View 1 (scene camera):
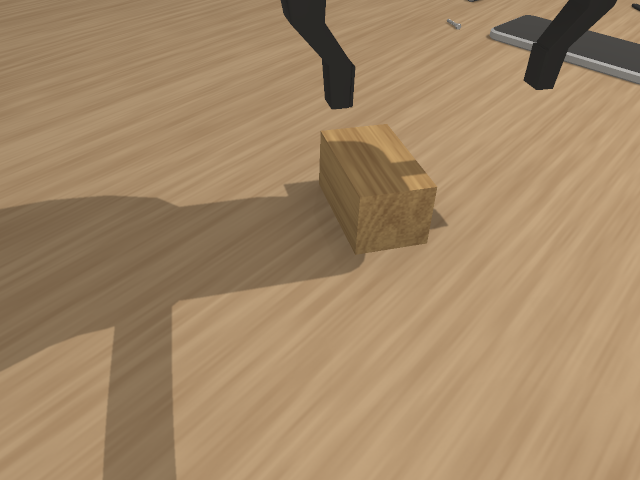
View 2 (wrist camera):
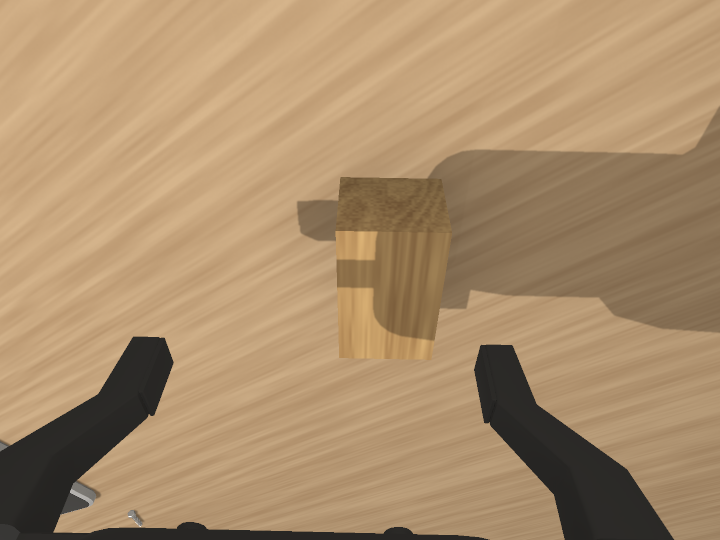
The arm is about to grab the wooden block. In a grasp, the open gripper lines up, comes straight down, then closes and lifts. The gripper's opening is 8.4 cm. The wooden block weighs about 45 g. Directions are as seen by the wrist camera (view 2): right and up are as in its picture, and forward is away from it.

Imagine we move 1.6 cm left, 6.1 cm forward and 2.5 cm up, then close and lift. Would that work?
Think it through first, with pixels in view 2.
Open fingertips: [187, 261] and [400, 266]
Their height above the table: 1.0 cm
Way in: a finger hits the wooden block at [404, 297].
Answer: No
